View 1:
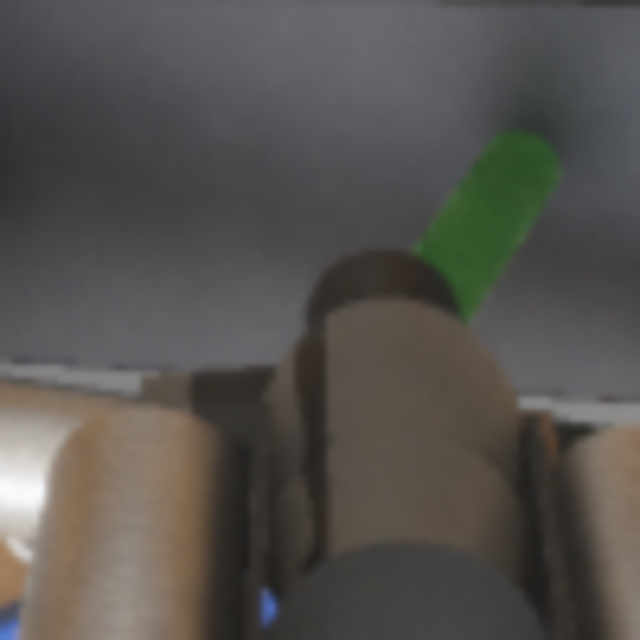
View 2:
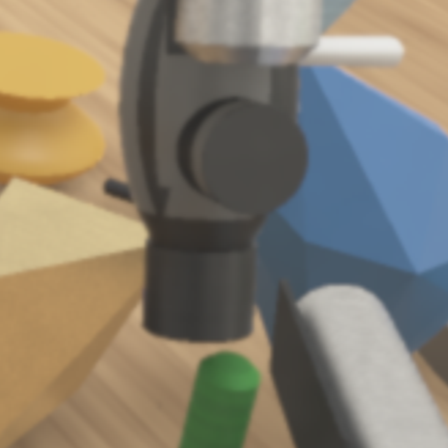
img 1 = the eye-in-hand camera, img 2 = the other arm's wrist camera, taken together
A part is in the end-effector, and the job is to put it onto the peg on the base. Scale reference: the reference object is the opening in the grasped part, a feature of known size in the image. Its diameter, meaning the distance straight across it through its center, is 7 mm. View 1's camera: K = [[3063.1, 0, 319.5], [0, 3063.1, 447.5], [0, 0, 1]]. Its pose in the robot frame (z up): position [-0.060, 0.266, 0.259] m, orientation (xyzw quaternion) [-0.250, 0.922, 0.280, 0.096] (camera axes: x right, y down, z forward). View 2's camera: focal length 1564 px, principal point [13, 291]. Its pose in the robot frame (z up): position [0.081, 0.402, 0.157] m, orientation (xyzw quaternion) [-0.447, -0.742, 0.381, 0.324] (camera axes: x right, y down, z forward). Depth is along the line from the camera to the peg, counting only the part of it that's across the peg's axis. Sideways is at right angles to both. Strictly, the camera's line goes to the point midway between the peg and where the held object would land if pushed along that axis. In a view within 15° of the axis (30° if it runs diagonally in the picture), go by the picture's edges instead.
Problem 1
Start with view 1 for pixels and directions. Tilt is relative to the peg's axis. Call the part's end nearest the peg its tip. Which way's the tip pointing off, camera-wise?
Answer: Away from the camera.
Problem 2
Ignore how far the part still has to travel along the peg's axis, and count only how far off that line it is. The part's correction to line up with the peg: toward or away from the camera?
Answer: Away
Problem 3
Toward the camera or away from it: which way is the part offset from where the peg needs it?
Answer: Toward
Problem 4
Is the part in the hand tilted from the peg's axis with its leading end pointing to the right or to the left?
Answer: Left
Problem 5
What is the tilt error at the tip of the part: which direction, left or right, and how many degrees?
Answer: Left, 13°
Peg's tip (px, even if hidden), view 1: [394, 355]
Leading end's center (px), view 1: [382, 322]
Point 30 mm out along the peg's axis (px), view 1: [251, 569]
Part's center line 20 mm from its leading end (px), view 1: [389, 439]
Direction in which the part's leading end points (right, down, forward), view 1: [0.00, -0.40, 0.91]
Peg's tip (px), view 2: [231, 362]
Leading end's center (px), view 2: [197, 330]
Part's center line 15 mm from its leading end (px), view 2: [204, 178]
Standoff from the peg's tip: 3 mm
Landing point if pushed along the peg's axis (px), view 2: [190, 357]
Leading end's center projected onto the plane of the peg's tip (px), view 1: [396, 303]
